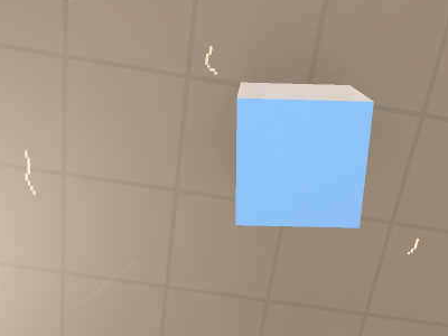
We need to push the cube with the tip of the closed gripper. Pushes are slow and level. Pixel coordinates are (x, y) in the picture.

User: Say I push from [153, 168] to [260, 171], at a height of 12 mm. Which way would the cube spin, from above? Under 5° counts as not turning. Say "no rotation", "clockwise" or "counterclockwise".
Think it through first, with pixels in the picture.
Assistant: In the picture, it goes mostly right.
The center of mass is at [296, 150].
The push's line passes below the center of mass.
Pushing right, below the center of mass, turns it counterclockwise.
Answer: counterclockwise
